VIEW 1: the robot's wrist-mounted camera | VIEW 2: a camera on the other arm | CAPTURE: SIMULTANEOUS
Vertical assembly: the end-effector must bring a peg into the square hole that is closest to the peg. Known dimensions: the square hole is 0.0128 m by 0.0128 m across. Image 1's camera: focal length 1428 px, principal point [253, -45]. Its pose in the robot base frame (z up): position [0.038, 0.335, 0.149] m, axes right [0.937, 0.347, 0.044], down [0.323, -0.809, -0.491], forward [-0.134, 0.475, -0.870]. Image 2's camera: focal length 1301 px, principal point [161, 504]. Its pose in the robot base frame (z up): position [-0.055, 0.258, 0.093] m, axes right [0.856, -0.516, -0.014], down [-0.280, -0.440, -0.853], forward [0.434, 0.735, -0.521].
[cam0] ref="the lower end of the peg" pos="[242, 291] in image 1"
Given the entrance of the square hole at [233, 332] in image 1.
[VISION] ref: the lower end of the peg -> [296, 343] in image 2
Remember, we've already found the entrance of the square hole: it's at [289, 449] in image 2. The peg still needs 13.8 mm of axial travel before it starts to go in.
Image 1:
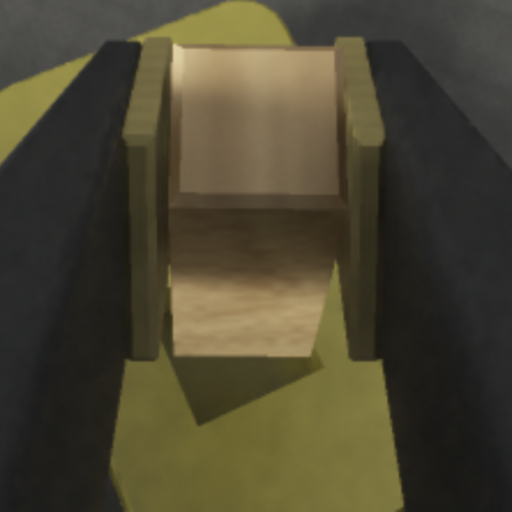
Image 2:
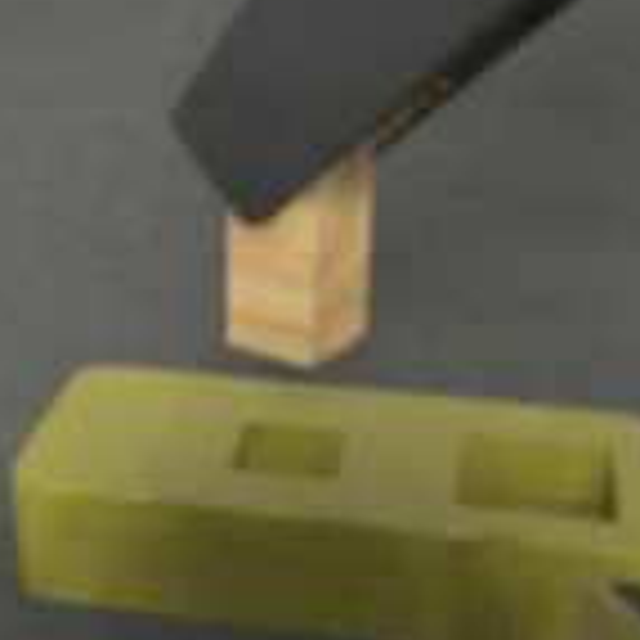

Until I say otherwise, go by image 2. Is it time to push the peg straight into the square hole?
No. Twist the peg 24.8° counterclockwise, as seen from its top. Then guide it straight in.
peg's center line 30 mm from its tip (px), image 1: [255, 154]
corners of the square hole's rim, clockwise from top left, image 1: [143, 298], [266, 244], [324, 367], [197, 427]
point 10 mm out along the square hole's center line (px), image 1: [236, 302]
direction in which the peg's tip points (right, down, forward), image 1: [-0.04, 0.50, 0.86]
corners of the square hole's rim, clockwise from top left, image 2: [247, 419], [348, 429], [335, 480], [227, 469]
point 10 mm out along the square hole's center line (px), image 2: [292, 374]
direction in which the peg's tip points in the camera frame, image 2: [0.03, 0.85, 0.52]
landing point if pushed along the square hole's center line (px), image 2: [292, 448]
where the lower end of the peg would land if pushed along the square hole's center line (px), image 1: [236, 334]

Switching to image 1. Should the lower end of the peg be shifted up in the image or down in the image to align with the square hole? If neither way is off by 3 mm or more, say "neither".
neither
